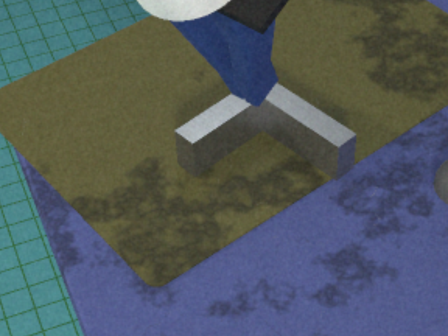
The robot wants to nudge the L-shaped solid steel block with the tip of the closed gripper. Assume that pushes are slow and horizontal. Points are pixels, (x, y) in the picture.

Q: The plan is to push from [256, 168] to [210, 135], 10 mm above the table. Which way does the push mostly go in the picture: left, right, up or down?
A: left

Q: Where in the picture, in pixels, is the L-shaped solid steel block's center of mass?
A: [265, 128]

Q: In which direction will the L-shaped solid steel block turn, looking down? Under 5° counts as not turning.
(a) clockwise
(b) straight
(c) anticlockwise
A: a
